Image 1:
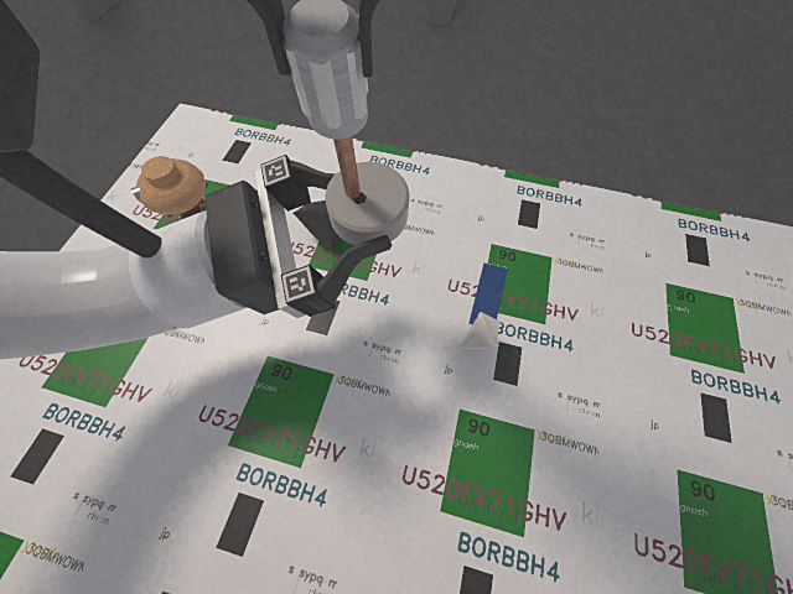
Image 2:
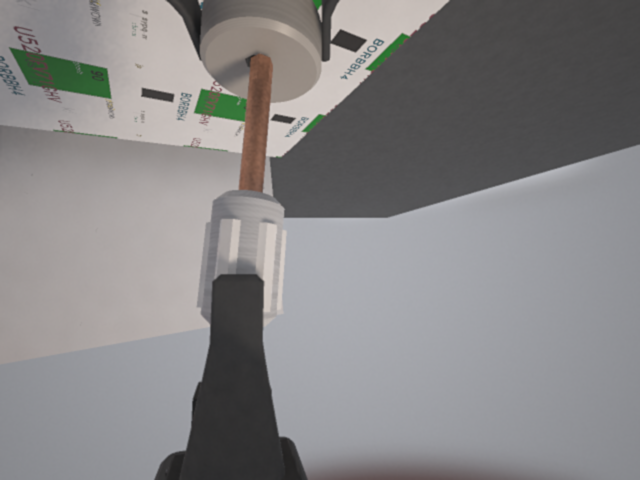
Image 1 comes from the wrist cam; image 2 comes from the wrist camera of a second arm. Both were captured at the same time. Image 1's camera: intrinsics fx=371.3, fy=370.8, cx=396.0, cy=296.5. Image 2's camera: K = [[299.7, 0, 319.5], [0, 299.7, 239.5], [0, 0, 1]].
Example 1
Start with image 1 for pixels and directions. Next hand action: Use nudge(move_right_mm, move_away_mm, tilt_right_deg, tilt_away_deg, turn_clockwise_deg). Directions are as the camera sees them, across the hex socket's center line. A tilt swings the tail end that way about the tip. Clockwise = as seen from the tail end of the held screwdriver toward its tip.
nudge(2.8, -2.5, 1, 3, 5)
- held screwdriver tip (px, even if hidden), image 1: [353, 193]
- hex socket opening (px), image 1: [359, 197]
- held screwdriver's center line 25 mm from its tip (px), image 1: [347, 162]
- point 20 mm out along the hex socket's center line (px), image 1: [355, 172]
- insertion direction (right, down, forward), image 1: [-0.02, 0.35, 0.94]
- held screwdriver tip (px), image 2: [262, 60]
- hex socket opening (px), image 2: [256, 62]
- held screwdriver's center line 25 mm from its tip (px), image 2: [256, 126]
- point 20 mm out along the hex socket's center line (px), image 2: [254, 114]
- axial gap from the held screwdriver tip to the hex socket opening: 1 mm
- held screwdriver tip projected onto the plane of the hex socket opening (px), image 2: [262, 57]
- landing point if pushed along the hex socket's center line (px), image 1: [353, 194]

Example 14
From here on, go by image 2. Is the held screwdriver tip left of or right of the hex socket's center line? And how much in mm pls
right, 2 mm

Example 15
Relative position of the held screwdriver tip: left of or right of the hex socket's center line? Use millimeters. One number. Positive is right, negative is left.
2
